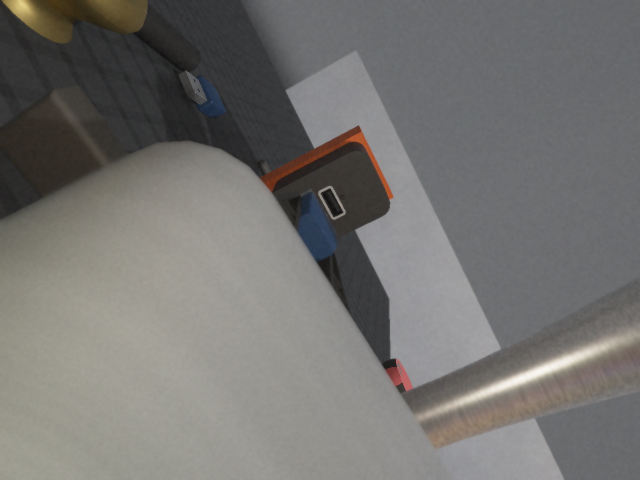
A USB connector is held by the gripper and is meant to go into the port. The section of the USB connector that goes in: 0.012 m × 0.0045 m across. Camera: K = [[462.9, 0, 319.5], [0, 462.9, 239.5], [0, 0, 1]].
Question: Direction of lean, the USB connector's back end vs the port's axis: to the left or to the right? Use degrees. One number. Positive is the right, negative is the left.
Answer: 0.0
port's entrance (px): x=332, y=202
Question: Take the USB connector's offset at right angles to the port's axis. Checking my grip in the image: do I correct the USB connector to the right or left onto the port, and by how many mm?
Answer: Right, 7 mm
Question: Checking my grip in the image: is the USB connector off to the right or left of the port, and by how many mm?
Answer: Left, 7 mm
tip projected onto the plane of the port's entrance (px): x=317, y=178
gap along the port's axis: 38 mm
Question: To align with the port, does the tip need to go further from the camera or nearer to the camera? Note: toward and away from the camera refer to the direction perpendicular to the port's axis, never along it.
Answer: further
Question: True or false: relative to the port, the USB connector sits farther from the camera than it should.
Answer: False
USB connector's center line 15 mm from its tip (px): x=312, y=221
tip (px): x=314, y=206
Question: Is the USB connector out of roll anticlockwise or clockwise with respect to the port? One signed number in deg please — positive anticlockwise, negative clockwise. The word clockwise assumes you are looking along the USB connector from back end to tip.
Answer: 2.1
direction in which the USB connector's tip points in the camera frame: [0.02, -0.38, 0.93]
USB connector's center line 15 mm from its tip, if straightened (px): x=312, y=221
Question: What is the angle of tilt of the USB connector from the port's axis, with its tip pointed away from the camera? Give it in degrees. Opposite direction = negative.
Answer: 0.0
